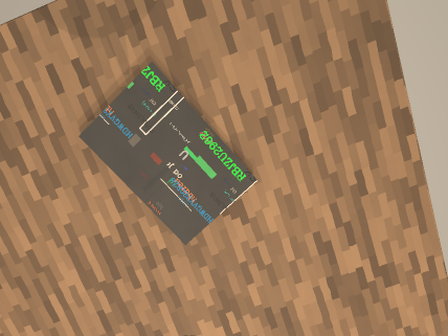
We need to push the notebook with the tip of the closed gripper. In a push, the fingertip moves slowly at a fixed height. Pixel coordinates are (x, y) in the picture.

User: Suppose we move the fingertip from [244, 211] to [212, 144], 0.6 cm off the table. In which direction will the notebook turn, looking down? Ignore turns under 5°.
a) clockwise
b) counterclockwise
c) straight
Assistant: b
